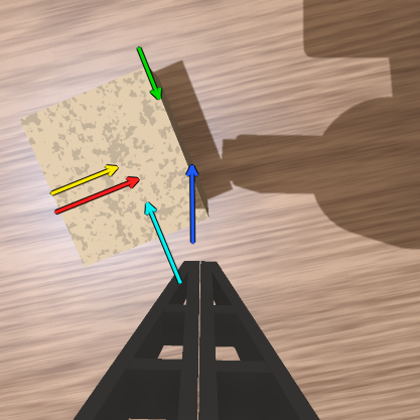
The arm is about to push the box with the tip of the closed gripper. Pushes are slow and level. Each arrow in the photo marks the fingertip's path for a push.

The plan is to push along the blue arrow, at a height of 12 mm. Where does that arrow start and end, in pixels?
From (192, 241) to (192, 166)

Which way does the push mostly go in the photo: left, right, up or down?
up

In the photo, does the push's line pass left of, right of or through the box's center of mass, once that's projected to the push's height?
Right of it

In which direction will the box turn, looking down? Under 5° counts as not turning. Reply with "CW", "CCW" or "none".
CCW
